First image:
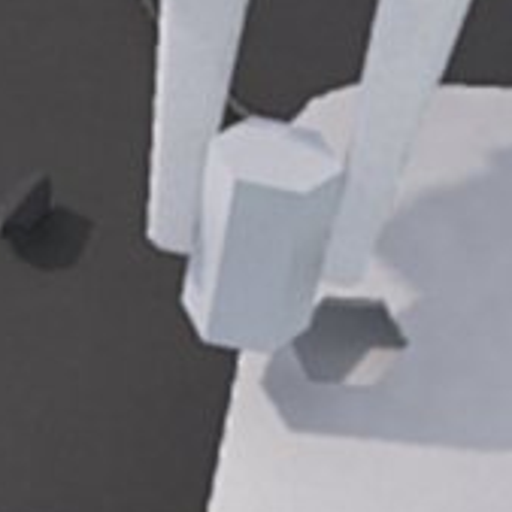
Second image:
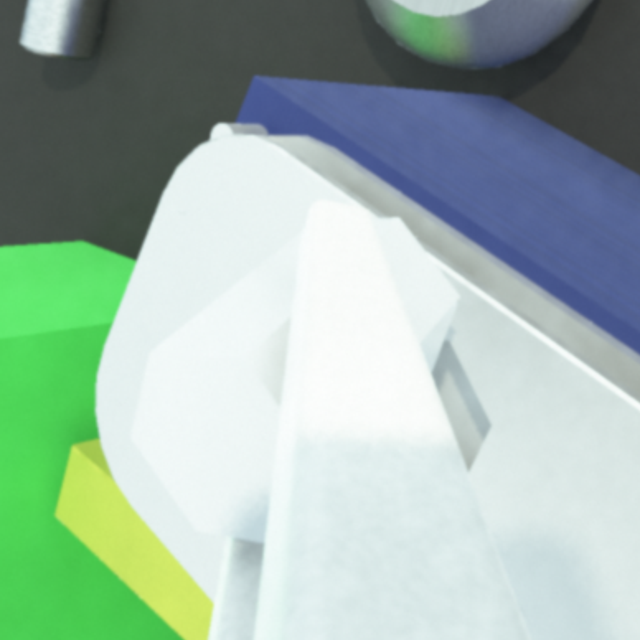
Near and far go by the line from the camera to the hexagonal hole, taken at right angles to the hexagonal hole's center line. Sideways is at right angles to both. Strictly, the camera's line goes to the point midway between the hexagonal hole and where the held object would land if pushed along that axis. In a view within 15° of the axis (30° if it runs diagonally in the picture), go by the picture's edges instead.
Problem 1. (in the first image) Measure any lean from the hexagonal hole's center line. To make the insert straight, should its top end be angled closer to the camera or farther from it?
It should be angled closer to the camera.
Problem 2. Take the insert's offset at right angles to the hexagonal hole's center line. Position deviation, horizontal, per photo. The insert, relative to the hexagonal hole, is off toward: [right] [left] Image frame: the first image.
Left
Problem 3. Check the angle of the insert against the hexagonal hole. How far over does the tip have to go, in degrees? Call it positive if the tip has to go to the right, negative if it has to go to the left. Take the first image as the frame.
+17°
